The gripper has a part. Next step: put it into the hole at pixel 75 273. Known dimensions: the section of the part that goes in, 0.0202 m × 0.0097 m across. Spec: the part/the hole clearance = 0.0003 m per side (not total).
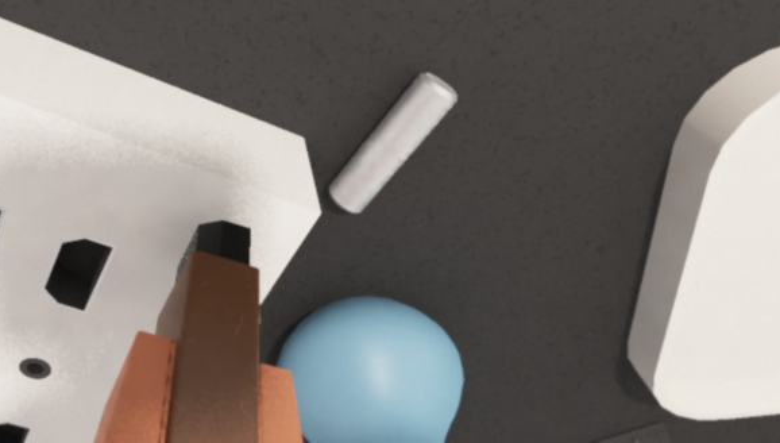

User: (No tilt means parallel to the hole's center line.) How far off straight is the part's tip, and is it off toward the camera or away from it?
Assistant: 9°, toward the camera
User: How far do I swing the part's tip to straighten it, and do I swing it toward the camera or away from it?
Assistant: 9°, away from the camera
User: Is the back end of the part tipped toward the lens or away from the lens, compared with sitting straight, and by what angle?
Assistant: Away from the lens, 9°
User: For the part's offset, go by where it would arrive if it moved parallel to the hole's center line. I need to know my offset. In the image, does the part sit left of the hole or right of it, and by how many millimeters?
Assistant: Right of it, 26.8 mm
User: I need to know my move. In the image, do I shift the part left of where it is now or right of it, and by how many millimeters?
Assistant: Left of it, 26.8 mm
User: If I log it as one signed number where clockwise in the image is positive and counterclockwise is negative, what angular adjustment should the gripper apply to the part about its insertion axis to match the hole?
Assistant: 4°
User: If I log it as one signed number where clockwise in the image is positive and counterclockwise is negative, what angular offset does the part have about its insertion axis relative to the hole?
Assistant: -4°
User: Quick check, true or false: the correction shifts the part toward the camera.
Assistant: False
